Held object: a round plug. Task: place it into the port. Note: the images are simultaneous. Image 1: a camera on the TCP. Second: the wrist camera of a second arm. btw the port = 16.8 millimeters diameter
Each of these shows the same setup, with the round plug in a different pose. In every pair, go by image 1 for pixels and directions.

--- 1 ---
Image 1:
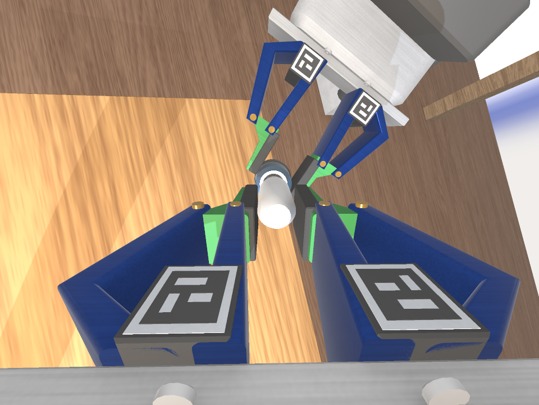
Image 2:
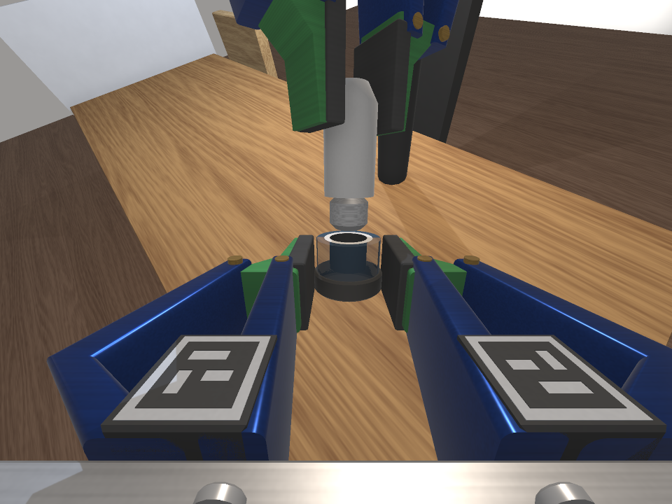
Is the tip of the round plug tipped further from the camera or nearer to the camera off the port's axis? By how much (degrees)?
nearer, 0.1 degrees

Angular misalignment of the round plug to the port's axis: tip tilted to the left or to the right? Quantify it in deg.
right, 0.2 degrees

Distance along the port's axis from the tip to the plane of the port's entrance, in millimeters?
4.3 mm

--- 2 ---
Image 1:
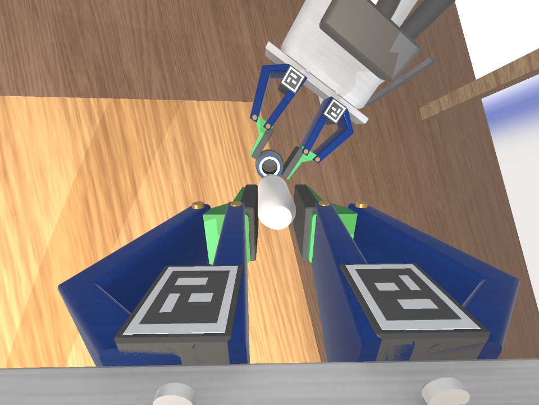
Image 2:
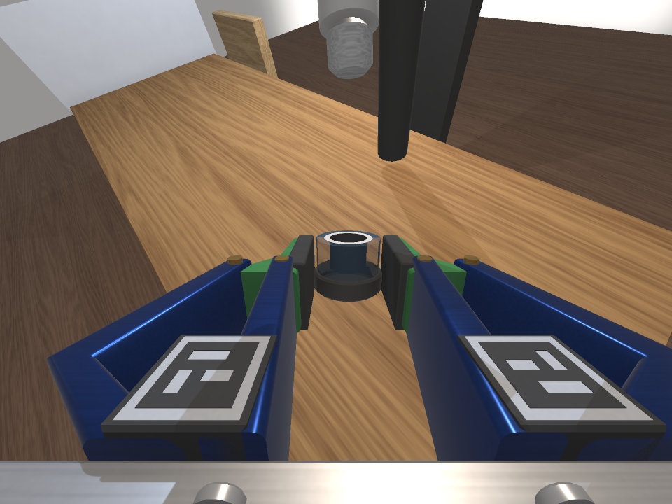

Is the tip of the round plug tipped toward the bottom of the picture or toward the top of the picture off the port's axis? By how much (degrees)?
up, 2.9 degrees

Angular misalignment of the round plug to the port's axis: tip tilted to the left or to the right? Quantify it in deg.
left, 2.5 degrees

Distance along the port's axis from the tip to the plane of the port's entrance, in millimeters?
62.8 mm

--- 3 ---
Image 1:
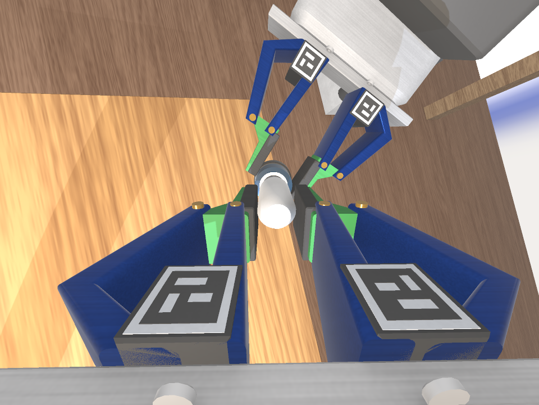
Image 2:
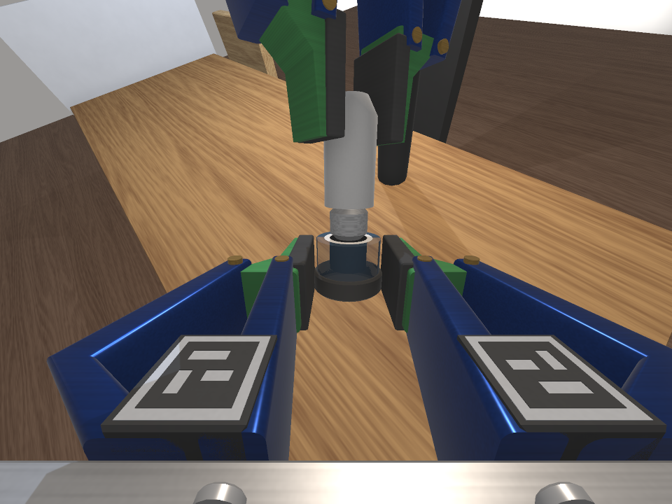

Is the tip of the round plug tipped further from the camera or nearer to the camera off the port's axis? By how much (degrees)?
further, 0.1 degrees

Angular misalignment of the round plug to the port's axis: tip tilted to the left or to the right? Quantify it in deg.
0.0 degrees

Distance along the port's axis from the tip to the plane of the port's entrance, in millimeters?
0.2 mm
